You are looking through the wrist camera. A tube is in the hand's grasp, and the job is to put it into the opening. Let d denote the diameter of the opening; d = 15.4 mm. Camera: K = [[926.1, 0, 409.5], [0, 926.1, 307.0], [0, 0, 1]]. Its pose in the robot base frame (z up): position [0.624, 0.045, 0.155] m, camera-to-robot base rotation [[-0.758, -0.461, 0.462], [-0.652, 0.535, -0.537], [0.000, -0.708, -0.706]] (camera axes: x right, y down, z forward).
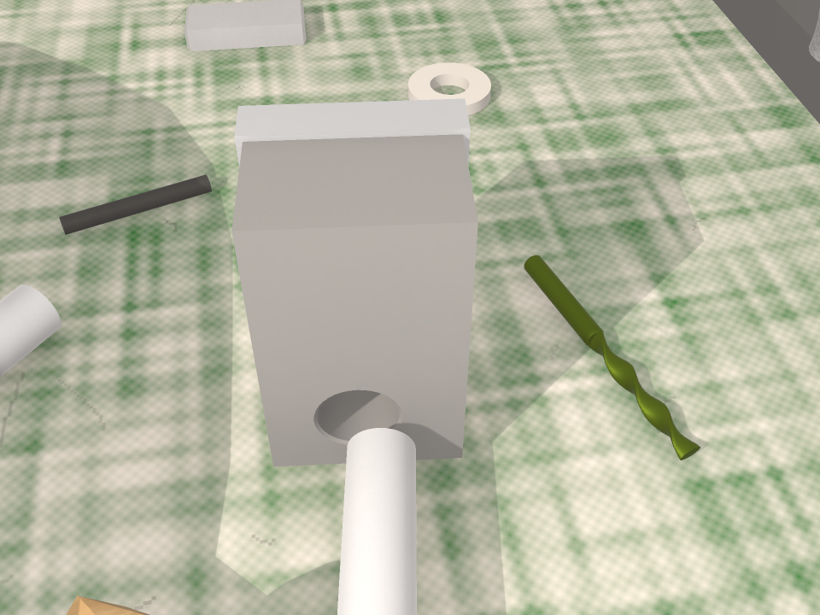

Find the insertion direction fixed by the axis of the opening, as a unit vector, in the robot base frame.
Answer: [0.70, -0.72, 0.00]

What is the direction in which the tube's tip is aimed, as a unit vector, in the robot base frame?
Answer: [0.65, -0.76, 0.00]

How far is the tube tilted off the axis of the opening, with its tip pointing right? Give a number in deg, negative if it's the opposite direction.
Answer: 3

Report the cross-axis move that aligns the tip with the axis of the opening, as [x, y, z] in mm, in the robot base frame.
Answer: [2.9, 2.8, 3.6]

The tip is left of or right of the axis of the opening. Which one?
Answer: Right

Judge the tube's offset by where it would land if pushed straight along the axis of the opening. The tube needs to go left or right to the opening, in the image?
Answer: Left

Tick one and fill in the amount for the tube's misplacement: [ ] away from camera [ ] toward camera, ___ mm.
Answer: Away from camera, 3.5 mm

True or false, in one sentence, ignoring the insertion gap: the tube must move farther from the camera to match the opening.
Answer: False, it must not move farther from the camera.
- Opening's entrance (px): [358, 418]
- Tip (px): [381, 449]
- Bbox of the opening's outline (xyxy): [317, 392, 399, 443]
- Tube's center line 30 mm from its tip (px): [377, 598]
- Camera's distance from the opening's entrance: 17.4 cm
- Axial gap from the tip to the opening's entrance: 4.6 mm
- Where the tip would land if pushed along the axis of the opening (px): [380, 429]
